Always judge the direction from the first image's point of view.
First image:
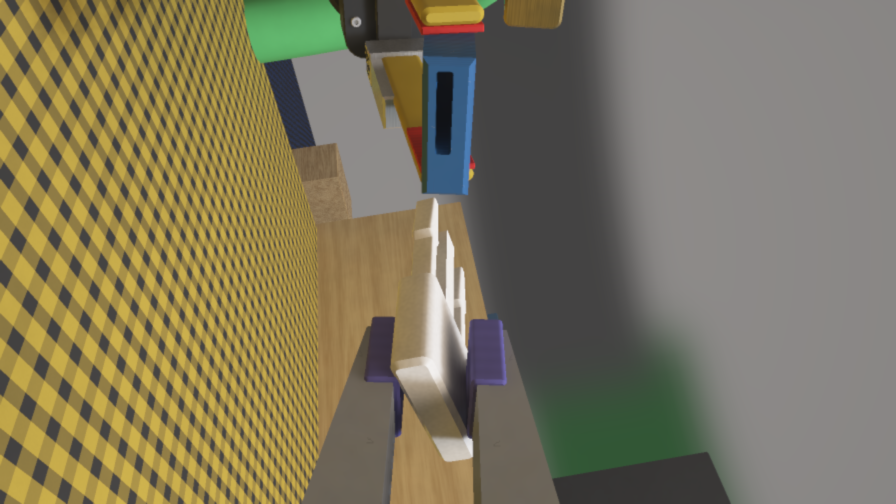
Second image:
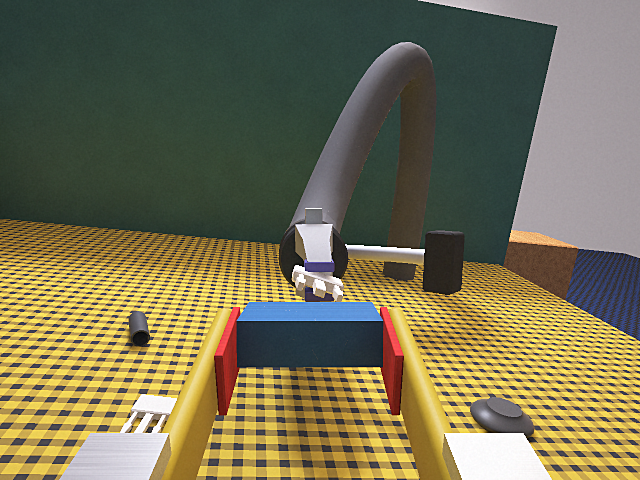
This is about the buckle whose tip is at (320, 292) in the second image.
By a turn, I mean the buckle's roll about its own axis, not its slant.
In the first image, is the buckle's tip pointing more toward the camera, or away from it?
away
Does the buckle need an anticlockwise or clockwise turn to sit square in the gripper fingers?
clockwise
